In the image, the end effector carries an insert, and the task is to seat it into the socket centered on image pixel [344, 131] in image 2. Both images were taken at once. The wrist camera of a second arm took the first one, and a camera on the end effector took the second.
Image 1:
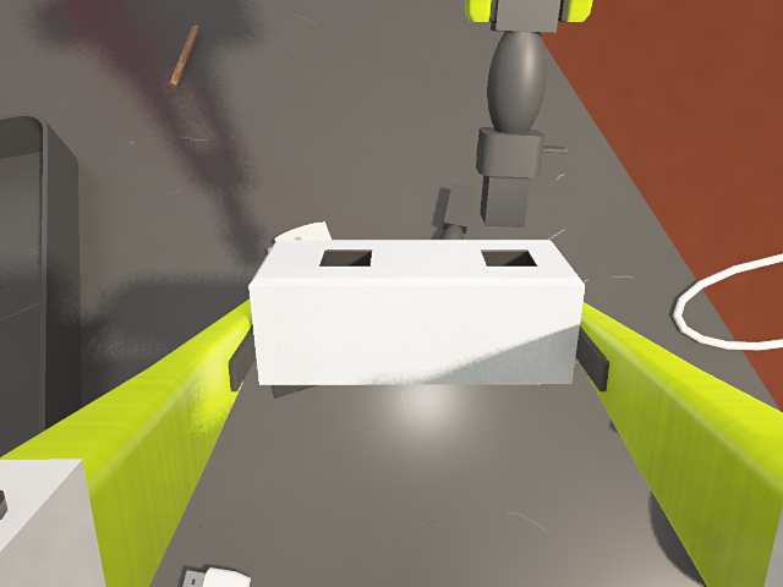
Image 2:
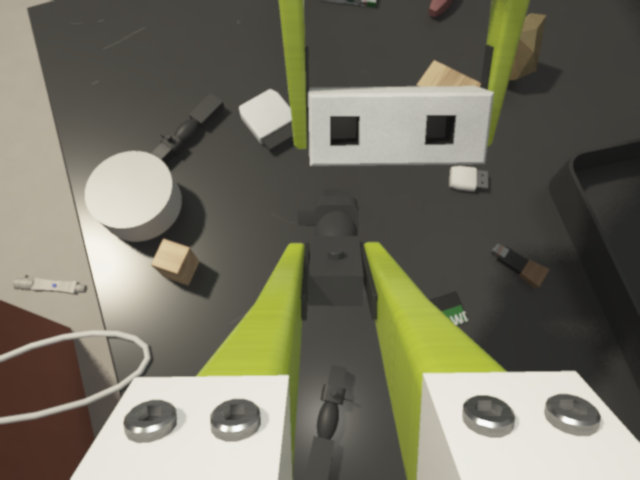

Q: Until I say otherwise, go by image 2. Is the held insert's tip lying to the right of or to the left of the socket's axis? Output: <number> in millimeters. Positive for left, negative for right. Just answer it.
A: 3

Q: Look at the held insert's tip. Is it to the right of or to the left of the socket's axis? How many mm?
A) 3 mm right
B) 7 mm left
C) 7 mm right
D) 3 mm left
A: D

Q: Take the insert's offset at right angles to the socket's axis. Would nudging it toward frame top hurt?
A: No

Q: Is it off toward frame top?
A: No
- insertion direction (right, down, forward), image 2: [-0.01, -0.39, 0.92]

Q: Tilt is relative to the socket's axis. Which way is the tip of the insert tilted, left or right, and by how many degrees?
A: Right, 2.3 degrees

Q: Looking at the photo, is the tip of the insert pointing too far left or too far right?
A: It's pointing too far right.
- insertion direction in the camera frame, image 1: [0.00, 0.92, 0.39]
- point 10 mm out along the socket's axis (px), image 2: [346, 136]
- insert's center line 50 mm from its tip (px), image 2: [335, 258]
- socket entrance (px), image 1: [508, 257]
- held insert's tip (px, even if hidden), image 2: [336, 200]
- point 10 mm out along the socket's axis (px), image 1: [511, 210]
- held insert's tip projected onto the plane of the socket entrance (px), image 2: [336, 200]
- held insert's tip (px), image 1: [501, 221]
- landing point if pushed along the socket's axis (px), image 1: [501, 222]
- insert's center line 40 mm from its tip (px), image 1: [520, 46]
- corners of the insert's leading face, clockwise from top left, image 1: [480, 215], [515, 217], [522, 227], [485, 226]
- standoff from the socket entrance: 0 mm
